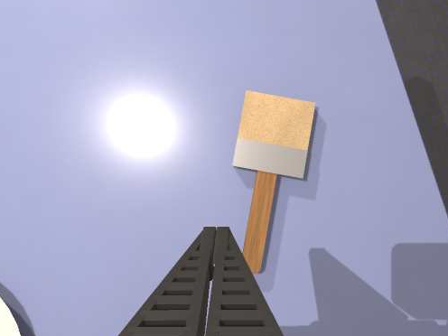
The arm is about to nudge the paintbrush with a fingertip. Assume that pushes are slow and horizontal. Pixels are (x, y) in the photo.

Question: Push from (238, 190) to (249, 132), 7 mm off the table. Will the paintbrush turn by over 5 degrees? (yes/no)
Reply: yes
